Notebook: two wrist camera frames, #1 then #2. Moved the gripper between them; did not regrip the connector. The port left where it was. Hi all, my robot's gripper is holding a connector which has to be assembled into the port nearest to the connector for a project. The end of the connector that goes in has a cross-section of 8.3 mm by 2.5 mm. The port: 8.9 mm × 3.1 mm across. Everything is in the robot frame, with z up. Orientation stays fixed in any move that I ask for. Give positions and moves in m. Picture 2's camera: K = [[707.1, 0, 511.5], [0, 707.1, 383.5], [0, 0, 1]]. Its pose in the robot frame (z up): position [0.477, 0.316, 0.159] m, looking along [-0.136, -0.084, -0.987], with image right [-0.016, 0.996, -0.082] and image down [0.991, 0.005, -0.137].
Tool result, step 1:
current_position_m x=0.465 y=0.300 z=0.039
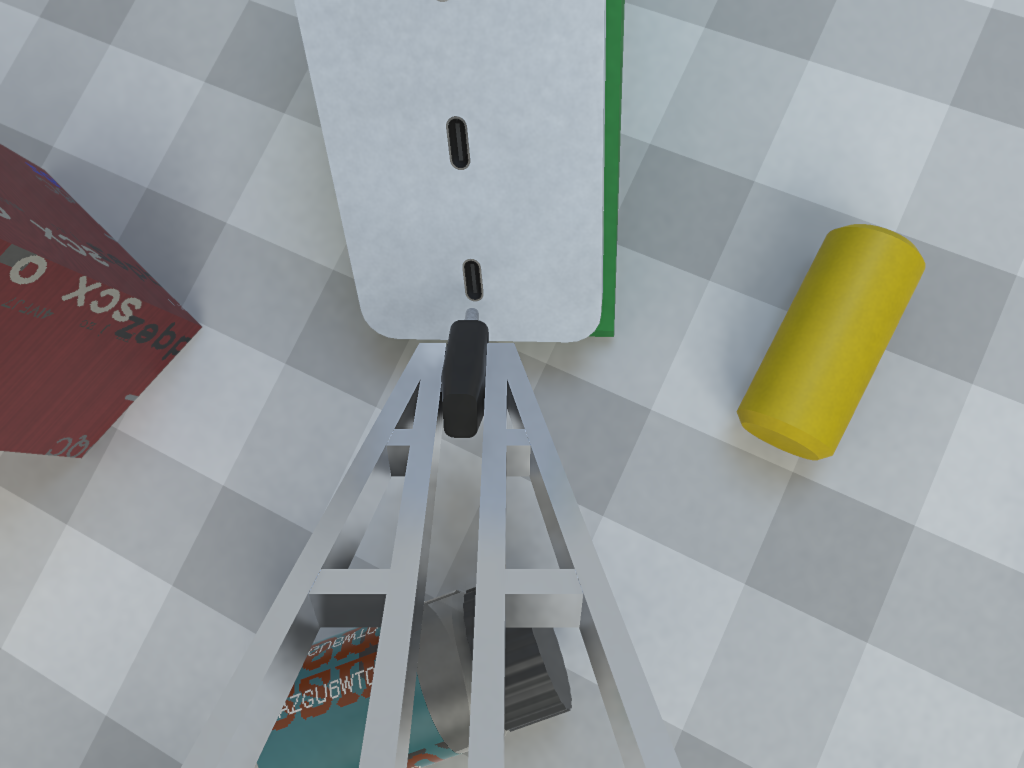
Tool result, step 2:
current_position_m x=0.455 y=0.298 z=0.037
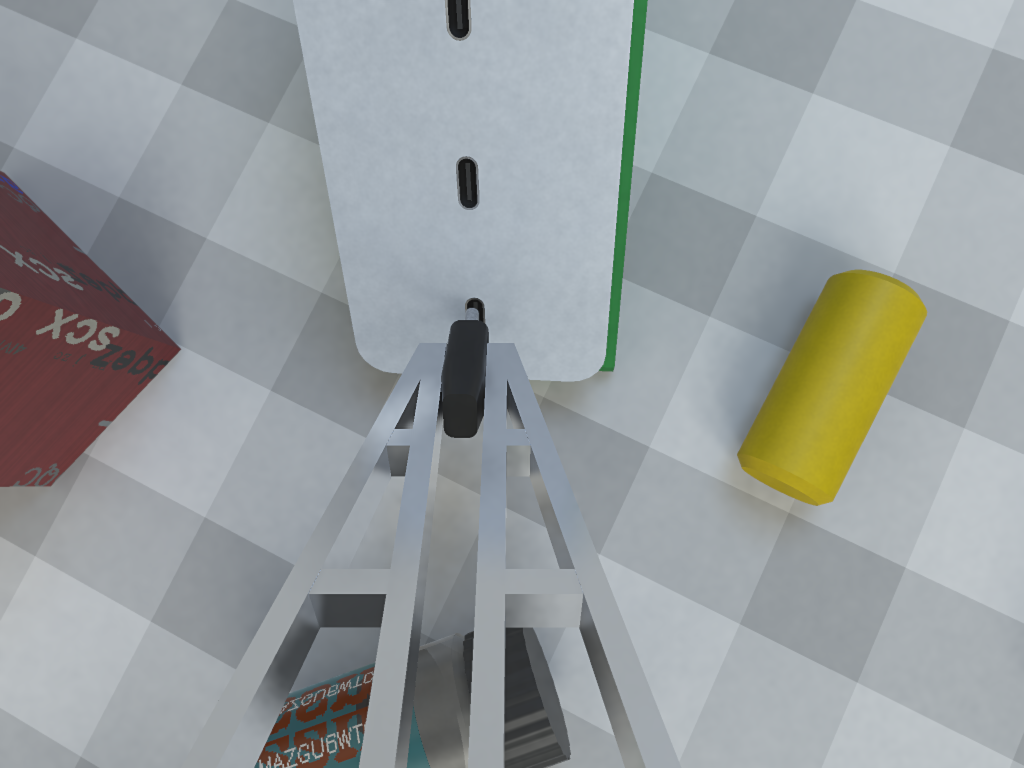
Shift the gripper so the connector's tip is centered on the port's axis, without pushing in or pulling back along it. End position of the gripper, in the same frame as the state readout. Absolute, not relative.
x=0.455 y=0.298 z=0.037
